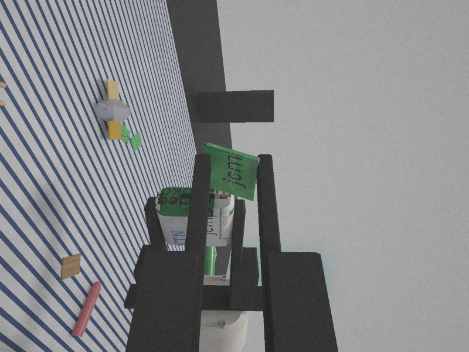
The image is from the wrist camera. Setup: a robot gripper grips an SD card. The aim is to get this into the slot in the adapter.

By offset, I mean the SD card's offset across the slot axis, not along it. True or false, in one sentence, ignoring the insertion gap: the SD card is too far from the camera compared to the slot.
False, it is not too far from the camera.

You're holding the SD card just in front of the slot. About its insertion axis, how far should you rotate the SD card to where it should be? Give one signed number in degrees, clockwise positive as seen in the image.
-20°

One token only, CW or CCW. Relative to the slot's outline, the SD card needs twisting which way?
CCW

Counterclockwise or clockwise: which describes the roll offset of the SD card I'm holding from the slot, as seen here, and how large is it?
Clockwise, 20°.

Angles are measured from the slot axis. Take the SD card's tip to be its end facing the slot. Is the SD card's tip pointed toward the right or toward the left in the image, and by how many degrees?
Toward the right, 2°

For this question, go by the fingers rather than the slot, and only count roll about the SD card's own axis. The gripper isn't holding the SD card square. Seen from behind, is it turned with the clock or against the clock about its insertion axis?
It's turned with the clock.

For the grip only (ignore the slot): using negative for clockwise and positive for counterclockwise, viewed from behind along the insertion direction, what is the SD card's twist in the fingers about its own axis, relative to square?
-20°

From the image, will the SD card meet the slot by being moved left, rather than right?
Yes

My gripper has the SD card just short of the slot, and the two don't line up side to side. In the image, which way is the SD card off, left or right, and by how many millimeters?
Right, 14.4 mm

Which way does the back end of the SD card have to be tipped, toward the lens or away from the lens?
Away from the lens

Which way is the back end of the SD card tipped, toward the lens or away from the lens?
Toward the lens
